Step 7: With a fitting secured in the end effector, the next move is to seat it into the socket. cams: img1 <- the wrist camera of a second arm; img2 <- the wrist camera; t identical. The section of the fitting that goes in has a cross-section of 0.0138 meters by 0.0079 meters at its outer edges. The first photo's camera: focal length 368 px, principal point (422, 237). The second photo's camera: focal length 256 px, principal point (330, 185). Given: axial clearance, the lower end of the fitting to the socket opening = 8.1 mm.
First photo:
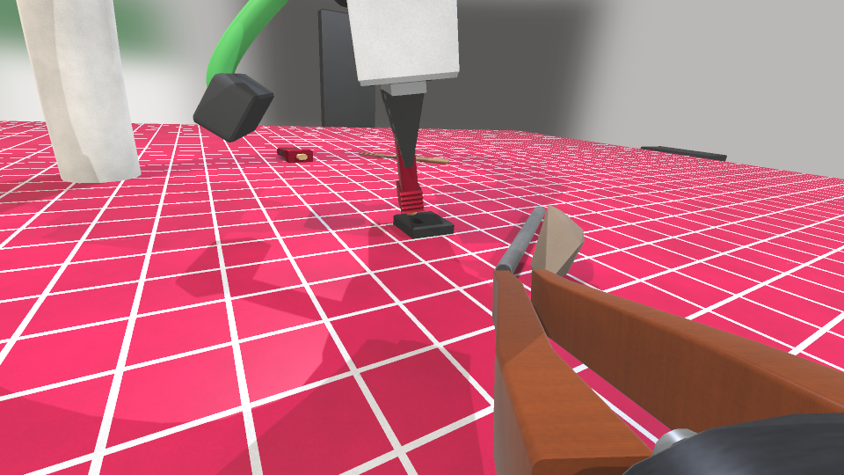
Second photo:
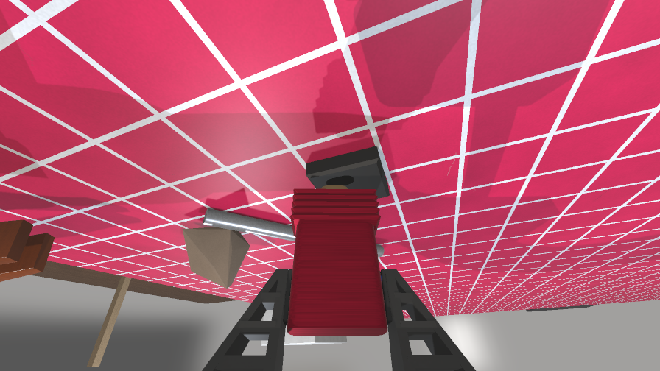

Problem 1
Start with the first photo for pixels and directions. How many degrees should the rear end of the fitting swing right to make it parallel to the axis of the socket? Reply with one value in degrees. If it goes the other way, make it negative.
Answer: 8

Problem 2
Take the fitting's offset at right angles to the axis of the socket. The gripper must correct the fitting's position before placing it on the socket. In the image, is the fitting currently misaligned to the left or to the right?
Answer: To the left

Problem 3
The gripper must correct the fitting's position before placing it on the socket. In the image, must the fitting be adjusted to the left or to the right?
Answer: To the right

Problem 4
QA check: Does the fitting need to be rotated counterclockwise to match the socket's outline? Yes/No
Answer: Yes

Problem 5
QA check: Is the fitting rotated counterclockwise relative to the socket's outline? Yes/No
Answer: No

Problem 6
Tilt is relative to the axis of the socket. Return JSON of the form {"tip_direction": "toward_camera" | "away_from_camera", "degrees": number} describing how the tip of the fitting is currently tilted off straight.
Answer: {"tip_direction": "away_from_camera", "degrees": 3}

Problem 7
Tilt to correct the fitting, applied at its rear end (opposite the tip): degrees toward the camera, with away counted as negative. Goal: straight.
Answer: -3°

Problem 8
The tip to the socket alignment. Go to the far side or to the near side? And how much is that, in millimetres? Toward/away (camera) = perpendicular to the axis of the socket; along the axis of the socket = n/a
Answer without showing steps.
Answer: 4.0 mm to the far side

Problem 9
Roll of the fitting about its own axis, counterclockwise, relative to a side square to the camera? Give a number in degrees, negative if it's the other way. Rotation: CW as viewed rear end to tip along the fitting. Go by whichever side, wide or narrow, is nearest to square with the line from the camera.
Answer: 5

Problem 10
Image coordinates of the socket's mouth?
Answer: (416, 220)

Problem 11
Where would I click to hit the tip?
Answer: (411, 212)

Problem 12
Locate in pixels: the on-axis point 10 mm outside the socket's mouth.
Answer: (416, 208)

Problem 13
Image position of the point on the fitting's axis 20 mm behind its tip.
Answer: (408, 186)

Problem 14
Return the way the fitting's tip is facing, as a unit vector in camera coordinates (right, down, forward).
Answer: [0.08, 0.91, 0.41]

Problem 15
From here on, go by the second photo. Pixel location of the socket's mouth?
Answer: (340, 181)

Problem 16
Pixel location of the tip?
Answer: (334, 190)

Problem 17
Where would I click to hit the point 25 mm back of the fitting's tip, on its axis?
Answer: (335, 238)

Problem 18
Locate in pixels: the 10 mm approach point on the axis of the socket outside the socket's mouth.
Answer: (341, 198)

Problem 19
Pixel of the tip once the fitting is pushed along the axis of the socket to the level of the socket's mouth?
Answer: (333, 176)

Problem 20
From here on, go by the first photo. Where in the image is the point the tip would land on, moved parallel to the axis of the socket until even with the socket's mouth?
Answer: (410, 222)

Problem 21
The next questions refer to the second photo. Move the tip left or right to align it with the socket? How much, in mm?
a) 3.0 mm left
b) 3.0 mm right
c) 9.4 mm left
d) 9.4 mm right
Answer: b
